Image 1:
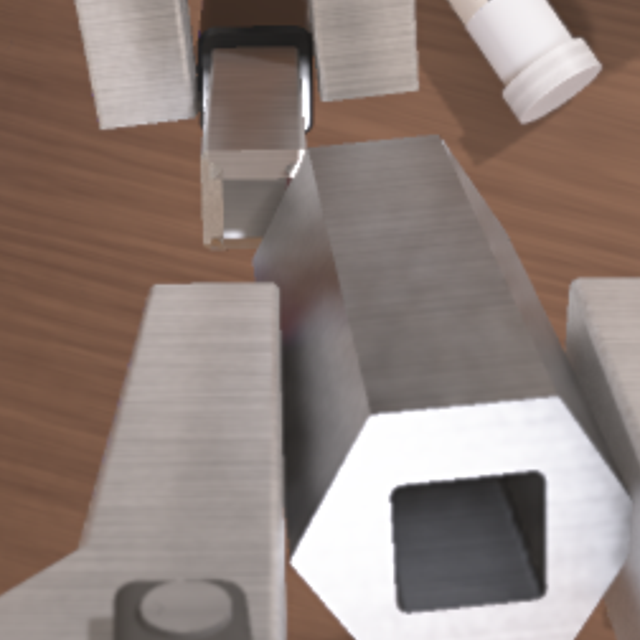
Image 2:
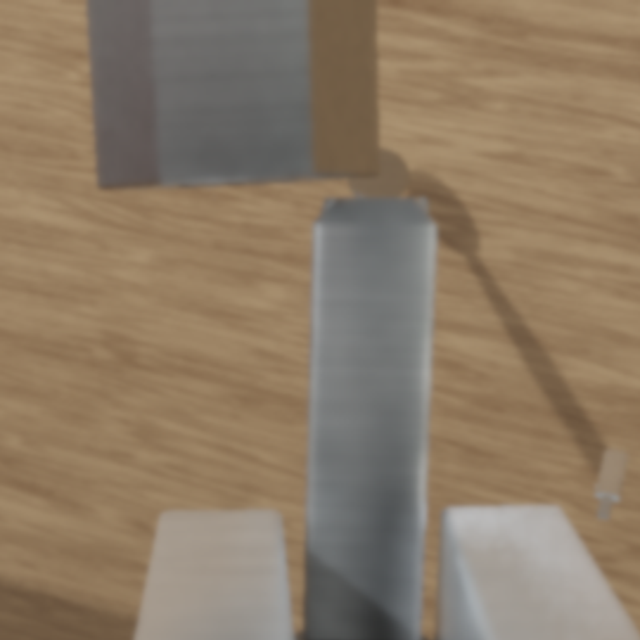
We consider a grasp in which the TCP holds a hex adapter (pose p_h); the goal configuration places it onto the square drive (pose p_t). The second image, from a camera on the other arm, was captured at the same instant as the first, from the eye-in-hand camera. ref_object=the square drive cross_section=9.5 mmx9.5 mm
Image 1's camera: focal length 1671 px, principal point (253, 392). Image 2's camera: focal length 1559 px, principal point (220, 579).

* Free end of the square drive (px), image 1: (254, 208)
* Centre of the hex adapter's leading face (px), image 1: (379, 244)
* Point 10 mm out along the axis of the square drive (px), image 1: (253, 251)
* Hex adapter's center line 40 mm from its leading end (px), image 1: (447, 469)
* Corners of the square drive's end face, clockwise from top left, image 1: (209, 167), (297, 166), (298, 247), (212, 249)
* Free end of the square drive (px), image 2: (376, 198)
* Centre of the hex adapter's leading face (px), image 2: (238, 183)
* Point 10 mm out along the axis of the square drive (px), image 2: (380, 64)
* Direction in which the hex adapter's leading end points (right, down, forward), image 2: [0.04, 0.97, 0.23]
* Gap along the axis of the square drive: 1 mm
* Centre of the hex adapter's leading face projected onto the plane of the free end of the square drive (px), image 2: (238, 196)
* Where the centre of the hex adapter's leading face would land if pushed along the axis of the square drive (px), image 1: (378, 240)
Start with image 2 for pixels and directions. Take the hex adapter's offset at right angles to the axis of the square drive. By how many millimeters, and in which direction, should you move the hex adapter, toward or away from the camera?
4 mm toward the camera
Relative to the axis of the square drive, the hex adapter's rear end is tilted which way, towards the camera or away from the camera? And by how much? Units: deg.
0 degrees
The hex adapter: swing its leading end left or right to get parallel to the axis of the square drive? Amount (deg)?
Left, 3 degrees
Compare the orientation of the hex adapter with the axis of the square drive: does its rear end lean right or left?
Left
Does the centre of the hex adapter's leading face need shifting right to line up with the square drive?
Yes
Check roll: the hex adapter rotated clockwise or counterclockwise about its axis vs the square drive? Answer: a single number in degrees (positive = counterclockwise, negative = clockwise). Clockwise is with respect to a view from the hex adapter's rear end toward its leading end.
4
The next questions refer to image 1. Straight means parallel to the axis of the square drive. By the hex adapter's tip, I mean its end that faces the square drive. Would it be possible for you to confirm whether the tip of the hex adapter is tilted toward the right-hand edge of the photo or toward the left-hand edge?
It is tilted toward the left-hand edge.
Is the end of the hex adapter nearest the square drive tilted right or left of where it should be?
left
